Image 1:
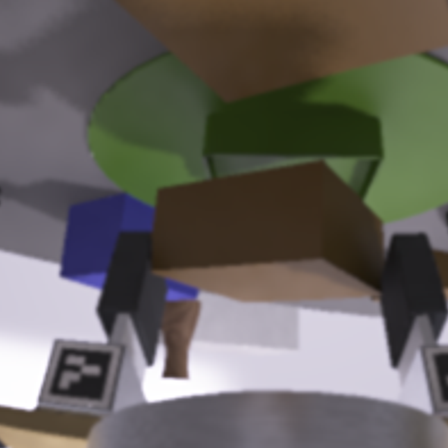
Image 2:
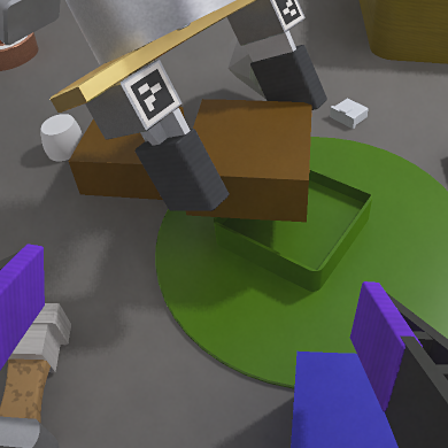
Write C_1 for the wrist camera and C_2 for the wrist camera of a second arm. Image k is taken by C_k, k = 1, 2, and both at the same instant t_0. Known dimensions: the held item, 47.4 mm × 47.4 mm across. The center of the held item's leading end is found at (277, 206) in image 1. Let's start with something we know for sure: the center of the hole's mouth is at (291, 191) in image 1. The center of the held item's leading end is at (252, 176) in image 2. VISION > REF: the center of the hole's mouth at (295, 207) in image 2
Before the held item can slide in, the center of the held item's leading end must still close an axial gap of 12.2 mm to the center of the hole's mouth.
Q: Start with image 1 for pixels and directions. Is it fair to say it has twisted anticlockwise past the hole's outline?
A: Yes
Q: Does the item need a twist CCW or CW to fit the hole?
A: It needs a 28° twist CW.
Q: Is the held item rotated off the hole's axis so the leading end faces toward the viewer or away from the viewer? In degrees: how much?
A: Toward, 1°
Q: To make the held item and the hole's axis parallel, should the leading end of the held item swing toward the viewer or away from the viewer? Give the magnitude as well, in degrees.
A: Away, 1°
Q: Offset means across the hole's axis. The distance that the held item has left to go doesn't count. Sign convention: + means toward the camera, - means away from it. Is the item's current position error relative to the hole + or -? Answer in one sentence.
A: The error is +.
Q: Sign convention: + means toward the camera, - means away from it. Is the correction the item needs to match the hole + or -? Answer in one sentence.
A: The correction is -.
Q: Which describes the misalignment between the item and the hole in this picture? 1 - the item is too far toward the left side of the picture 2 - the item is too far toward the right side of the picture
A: 1
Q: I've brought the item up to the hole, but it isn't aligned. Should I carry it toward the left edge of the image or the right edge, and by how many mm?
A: The right edge, 4.1 mm
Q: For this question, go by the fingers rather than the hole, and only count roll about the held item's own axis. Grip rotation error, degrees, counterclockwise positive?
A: +28°
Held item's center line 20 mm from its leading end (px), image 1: (274, 276)
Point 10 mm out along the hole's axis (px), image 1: (291, 221)
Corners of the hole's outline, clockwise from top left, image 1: (205, 156), (382, 159), (355, 218), (221, 216)
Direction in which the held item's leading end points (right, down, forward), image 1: [0.04, -0.92, 0.38]
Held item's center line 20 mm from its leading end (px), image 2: (250, 140)
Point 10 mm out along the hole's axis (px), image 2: (295, 190)
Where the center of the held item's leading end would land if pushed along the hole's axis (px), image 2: (253, 197)
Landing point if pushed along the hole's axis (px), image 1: (278, 166)
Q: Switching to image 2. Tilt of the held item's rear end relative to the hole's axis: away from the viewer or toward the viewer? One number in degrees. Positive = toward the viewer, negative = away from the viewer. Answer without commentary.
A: 2
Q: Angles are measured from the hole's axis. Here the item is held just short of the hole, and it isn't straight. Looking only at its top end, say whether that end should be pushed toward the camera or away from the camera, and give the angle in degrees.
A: Away from the camera, 2°
